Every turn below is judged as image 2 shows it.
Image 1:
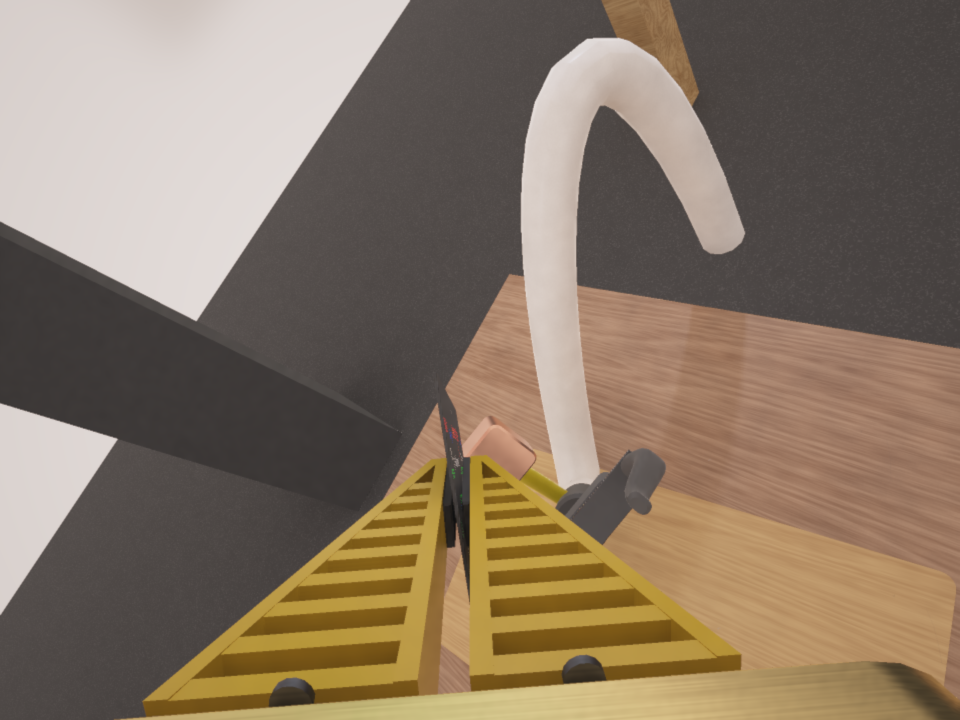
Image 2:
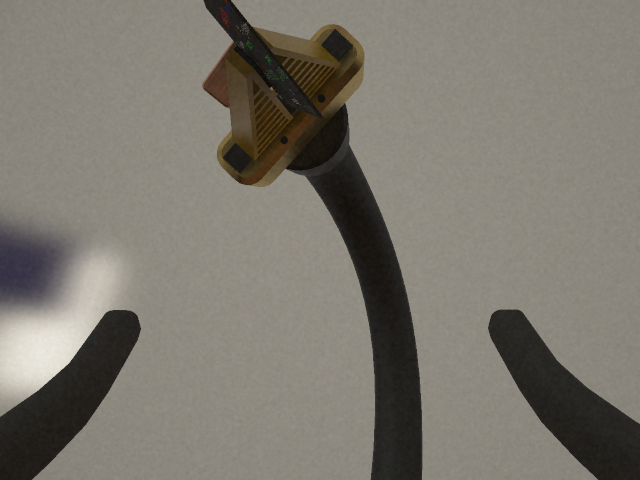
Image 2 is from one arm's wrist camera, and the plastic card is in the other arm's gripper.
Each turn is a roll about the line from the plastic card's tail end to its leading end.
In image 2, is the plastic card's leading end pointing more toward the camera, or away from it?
toward
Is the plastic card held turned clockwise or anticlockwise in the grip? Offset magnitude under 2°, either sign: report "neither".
clockwise
